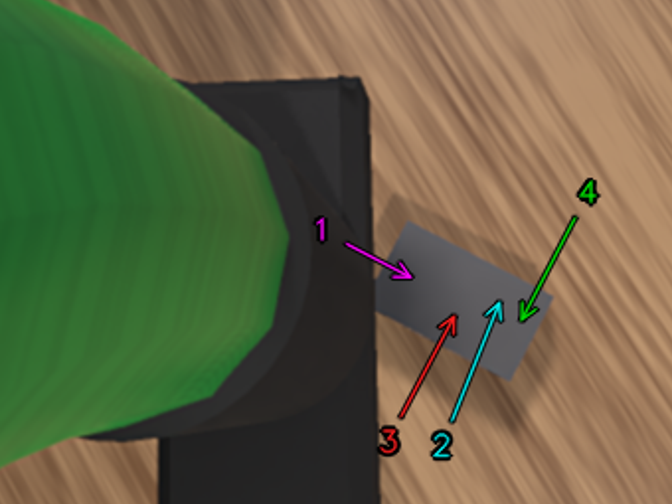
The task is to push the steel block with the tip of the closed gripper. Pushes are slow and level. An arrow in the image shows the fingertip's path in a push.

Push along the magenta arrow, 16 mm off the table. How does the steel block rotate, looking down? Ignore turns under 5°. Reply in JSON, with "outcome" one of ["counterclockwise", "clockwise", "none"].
{"outcome": "none"}

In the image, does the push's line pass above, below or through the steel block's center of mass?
Through it

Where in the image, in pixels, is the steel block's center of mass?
[459, 303]

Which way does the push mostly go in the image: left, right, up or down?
right
